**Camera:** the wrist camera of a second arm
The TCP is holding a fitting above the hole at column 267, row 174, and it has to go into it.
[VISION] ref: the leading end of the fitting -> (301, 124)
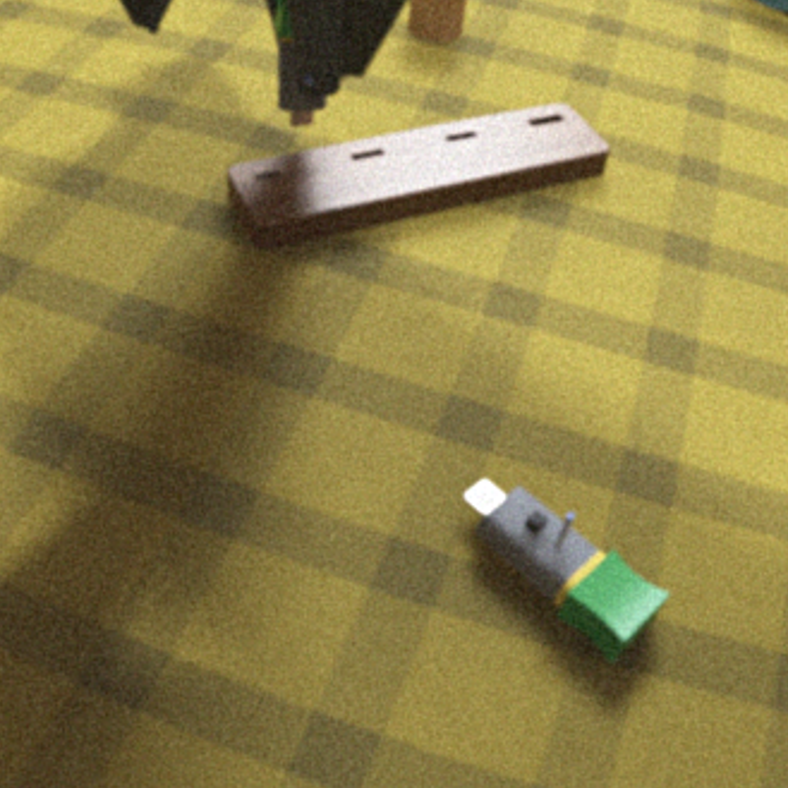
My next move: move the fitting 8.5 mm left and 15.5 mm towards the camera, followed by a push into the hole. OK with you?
No. Roll the fitting 15° counterclockwise, as seen from its upper end. Then make that move, and slide it straight in.
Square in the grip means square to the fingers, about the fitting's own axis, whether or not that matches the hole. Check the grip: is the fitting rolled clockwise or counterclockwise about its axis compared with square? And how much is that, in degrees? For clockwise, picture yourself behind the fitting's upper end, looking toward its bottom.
Hard to tell from this view: probably between 34° clockwise and 5° counterclockwise. I'd look again from closer, or from another side.
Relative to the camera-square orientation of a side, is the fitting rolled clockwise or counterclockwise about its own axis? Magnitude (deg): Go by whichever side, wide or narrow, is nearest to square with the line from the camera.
Can't tell exactly from this view: somewhere between 15° clockwise and 24° counterclockwise. I'd look again from closer, or from another side.
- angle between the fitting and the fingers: 6°
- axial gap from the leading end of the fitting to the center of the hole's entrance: 5.2 mm
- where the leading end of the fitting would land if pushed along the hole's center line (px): (301, 141)
